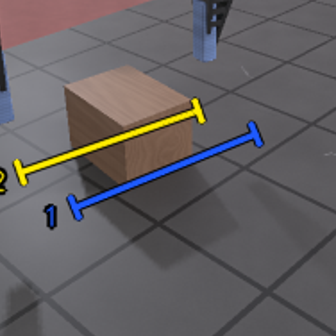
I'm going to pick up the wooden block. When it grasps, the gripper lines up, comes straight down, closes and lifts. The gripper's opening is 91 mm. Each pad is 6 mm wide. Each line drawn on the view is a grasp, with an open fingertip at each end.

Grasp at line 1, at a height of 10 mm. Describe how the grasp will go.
The fingers miss it, and close on air.
